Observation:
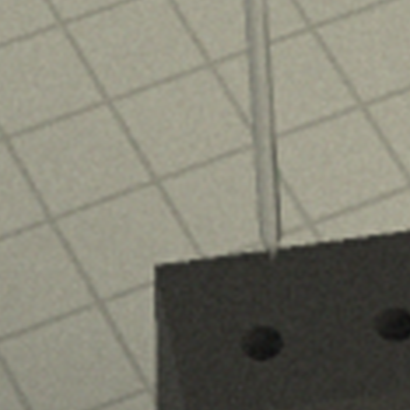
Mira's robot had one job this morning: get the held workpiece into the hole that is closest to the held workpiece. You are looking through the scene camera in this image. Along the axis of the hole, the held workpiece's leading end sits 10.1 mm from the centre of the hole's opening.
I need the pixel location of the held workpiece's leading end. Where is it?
[272, 259]

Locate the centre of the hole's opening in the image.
[261, 343]

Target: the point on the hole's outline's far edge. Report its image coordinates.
[262, 325]

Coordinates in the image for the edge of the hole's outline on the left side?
[240, 342]

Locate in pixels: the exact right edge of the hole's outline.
[283, 343]

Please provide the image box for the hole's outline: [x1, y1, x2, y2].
[240, 325, 283, 360]

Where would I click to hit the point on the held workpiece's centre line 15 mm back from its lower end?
[263, 125]

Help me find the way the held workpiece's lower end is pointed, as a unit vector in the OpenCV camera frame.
[0.08, 0.78, 0.63]

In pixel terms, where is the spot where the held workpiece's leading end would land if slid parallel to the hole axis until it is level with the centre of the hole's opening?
[270, 327]

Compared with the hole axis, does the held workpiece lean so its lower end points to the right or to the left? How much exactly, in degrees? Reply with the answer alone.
right, 4.1 degrees

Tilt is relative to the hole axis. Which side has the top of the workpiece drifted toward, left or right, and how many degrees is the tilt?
Left, 4.1°

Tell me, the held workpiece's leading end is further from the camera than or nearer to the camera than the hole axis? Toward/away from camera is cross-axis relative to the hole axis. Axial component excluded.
further

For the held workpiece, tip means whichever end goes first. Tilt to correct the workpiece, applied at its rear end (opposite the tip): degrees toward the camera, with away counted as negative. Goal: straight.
13.9°

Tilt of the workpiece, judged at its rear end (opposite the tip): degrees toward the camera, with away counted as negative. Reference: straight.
-13.9°
